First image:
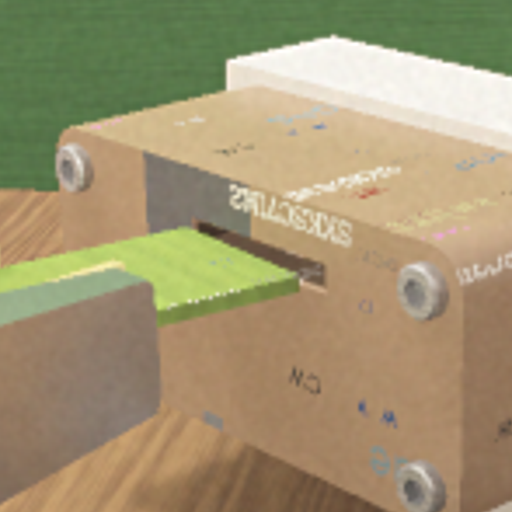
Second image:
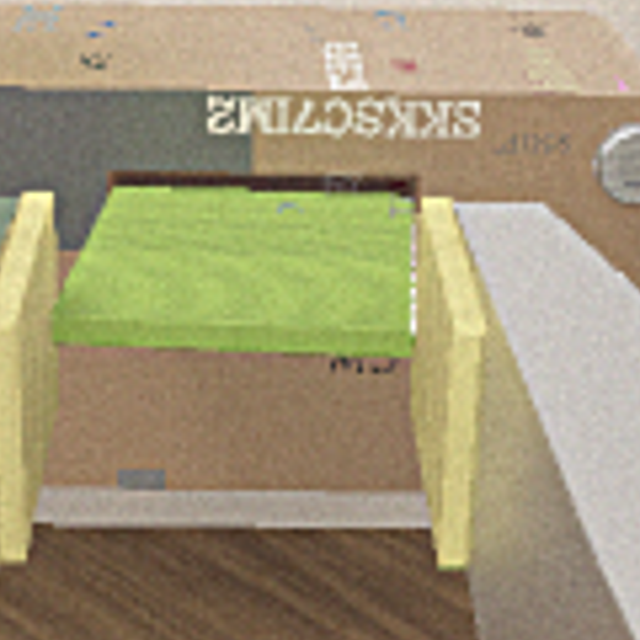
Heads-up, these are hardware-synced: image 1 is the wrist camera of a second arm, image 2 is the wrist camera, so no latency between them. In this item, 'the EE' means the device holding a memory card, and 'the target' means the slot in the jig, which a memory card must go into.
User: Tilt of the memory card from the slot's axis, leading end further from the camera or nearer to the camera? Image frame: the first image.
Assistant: nearer
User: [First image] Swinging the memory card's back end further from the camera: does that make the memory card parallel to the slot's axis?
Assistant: no
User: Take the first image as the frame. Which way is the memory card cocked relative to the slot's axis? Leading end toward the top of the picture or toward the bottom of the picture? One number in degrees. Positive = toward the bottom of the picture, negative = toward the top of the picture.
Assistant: 3.1
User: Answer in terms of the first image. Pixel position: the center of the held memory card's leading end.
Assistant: (241, 258)
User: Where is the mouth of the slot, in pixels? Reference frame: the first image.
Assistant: (256, 254)
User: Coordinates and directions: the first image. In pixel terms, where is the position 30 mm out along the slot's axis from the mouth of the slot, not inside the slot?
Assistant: (57, 314)
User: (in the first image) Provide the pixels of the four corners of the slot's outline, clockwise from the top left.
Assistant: (194, 220), (323, 267), (323, 289), (195, 242)
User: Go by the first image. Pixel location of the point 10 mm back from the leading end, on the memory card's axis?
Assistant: (173, 274)
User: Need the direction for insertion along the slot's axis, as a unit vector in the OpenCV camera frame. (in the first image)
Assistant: [0.77, -0.27, 0.58]
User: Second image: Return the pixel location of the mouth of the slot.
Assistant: (264, 194)
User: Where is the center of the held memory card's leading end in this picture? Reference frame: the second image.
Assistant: (263, 203)
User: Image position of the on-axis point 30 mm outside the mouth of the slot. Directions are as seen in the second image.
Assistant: (268, 326)
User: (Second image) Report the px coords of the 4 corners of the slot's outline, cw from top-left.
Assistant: (112, 175), (416, 179), (414, 213), (113, 209)
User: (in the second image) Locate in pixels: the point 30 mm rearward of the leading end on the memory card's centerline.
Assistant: (233, 327)
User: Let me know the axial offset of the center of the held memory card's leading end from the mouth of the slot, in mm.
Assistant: 2.4 mm
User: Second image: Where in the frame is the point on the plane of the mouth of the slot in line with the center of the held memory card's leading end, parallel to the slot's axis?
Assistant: (263, 194)
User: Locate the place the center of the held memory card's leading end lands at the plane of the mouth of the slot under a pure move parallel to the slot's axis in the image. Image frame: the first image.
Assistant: (256, 253)
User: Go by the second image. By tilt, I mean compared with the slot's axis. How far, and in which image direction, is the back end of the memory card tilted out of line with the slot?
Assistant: 4.2° to the left
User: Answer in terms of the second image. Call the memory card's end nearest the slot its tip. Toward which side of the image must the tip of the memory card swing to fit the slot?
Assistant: Left
